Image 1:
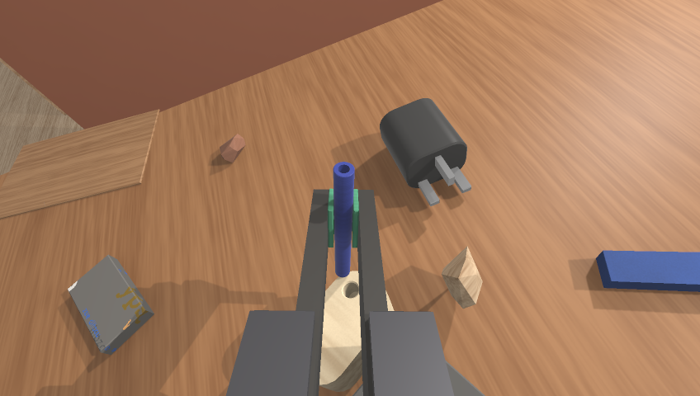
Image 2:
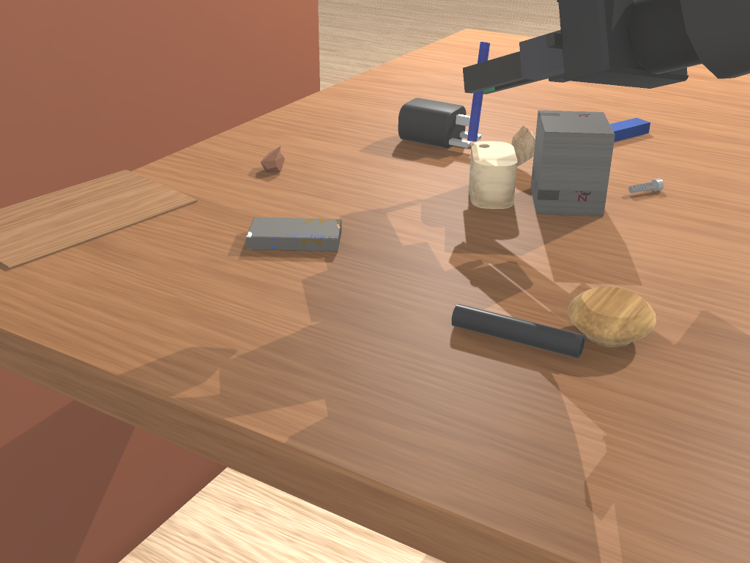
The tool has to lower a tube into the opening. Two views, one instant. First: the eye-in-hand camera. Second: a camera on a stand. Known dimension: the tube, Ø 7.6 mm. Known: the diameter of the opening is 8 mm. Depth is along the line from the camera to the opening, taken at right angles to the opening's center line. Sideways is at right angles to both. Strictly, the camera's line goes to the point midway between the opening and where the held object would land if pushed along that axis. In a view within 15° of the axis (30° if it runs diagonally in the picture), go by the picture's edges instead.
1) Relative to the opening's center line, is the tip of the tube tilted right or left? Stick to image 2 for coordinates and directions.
left
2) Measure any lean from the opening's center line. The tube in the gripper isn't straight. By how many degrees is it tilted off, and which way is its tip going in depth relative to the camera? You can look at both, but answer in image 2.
14°, tip toward the camera
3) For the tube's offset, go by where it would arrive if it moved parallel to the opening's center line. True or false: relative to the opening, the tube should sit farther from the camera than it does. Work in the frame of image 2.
False
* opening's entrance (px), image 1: x=350, y=289
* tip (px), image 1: x=342, y=270
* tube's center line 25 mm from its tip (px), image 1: x=342, y=244
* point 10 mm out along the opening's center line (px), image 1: x=346, y=283
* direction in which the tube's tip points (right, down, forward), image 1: [-0.03, 0.64, 0.77]
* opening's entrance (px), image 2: x=483, y=145
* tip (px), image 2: x=471, y=140
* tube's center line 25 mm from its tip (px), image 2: x=476, y=108
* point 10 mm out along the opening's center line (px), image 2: x=484, y=133
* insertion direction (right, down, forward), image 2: [-0.01, 0.88, 0.47]
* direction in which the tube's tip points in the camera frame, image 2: [-0.11, 0.96, 0.25]
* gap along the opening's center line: 2 mm
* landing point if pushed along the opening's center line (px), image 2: x=471, y=143
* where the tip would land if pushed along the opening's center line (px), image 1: x=343, y=272
